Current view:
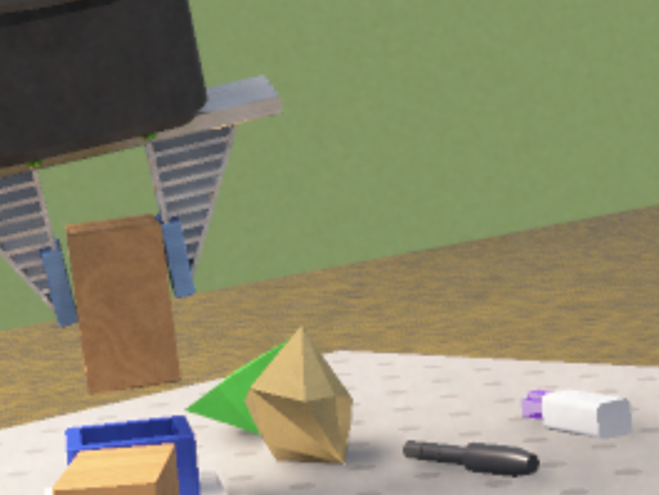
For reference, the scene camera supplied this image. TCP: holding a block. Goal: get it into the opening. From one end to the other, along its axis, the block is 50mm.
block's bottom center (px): [132, 379]
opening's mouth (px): [128, 431]
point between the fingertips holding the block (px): [126, 304]
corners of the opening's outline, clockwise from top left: [79, 428], [172, 418], [179, 434], [81, 445]
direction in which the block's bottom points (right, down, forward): [0.11, 0.98, 0.14]
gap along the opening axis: 17 mm
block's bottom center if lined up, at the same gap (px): [123, 379]
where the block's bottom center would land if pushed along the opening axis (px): [137, 431]

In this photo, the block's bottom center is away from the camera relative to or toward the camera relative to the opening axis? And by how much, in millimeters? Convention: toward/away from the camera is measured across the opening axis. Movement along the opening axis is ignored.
Hard to tell from this view: probably between 10 mm toward and 9 mm away. A closer look or another angle would help.

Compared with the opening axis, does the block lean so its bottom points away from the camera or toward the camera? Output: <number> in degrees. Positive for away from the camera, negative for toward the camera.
3

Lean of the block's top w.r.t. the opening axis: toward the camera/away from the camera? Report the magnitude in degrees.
toward, 3 degrees

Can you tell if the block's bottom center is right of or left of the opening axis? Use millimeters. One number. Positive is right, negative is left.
3

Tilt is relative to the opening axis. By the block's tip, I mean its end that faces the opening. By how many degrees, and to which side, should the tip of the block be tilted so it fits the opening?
2° to the left

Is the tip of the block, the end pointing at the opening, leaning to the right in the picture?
Yes
